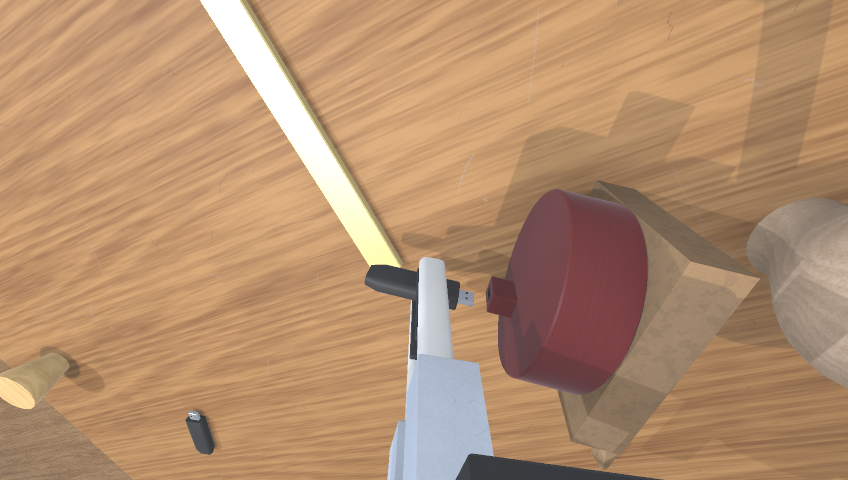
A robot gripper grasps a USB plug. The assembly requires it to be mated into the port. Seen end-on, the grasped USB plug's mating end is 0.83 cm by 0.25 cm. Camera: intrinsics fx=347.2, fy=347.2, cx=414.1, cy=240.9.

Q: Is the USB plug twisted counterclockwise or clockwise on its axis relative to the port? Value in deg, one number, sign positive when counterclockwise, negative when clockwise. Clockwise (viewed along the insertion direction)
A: -3

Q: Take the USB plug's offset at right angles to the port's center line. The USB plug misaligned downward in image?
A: Yes

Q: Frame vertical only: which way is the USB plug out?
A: Toward the bottom

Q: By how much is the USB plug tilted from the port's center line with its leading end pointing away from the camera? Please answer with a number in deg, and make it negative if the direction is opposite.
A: -2

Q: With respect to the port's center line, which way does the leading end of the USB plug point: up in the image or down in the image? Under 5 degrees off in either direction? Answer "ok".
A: ok

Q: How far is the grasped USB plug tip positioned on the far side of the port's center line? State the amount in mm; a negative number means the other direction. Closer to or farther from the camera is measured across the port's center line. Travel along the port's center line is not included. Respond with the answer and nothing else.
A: -2.0
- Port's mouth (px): x=489, y=293
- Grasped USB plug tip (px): x=473, y=299
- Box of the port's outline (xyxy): [487, 286, 490, 300]
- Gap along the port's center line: 6.4 mm
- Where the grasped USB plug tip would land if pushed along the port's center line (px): x=487, y=303
